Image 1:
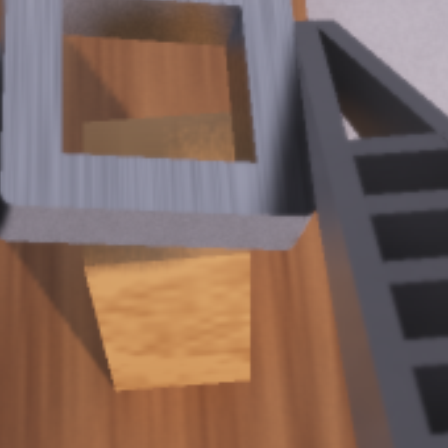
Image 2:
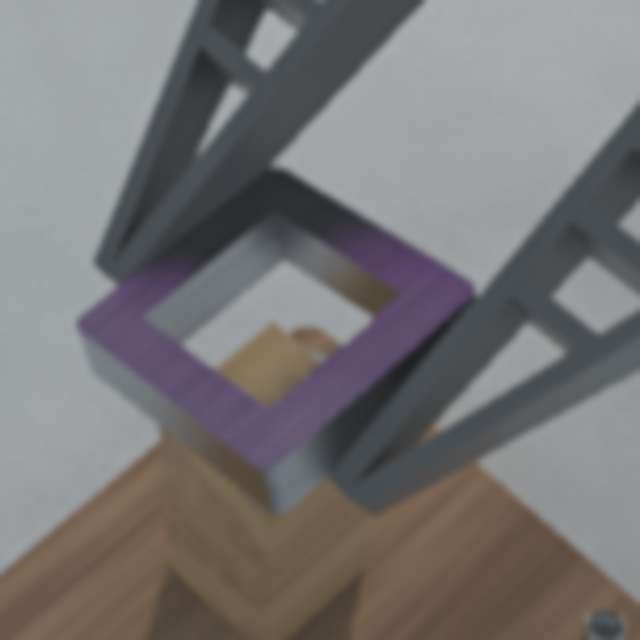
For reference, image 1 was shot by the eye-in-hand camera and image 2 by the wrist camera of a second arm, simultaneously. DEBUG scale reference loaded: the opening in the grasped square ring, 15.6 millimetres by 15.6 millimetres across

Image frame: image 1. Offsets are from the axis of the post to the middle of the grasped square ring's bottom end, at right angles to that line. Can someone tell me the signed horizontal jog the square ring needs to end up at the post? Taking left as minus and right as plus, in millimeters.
+1 mm
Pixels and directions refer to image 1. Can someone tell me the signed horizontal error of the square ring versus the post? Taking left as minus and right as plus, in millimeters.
-1 mm
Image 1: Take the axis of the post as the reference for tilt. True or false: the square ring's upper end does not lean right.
false
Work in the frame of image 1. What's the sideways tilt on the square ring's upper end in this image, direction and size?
Right, 14°
